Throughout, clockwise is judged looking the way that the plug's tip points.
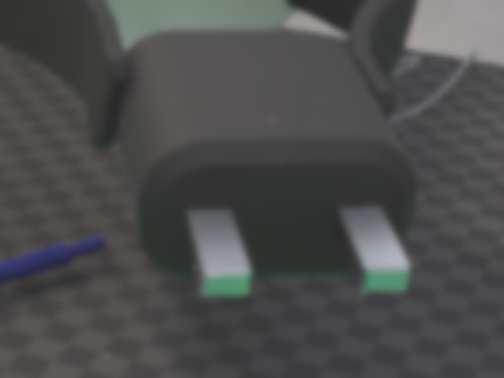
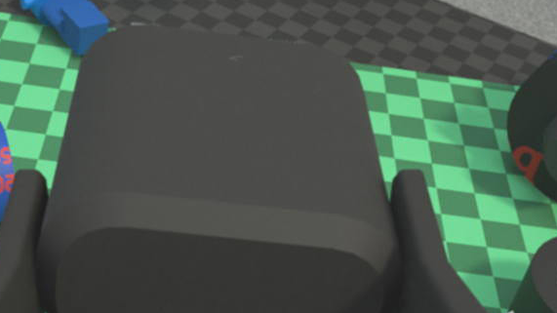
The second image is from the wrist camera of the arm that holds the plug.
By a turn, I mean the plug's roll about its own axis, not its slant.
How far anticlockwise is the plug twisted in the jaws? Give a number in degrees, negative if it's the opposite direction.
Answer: -8
